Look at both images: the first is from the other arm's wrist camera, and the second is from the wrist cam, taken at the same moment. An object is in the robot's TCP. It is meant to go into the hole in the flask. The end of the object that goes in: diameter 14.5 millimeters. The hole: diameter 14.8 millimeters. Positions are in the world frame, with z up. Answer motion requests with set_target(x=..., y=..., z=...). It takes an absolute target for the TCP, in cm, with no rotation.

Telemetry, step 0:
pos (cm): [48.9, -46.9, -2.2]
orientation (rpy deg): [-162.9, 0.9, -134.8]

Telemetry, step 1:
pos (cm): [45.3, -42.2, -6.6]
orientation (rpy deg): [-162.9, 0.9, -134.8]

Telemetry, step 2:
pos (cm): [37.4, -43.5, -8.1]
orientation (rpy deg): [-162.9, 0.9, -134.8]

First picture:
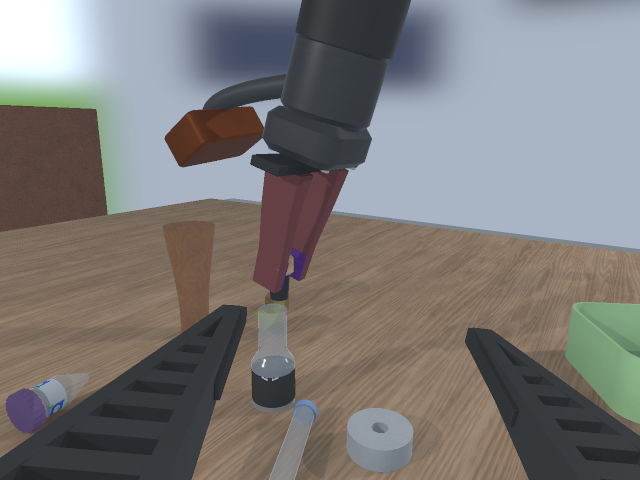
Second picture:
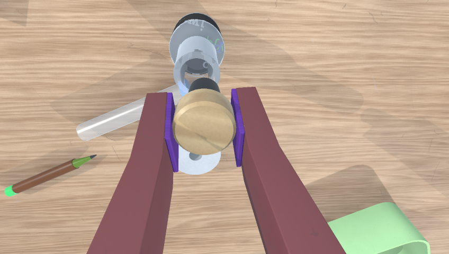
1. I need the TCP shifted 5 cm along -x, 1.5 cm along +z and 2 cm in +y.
set_target(x=32.4, y=-41.5, z=-6.6)
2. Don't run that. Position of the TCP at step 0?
[48.9, -46.9, -2.2]
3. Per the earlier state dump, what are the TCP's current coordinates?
[37.4, -43.5, -8.1]
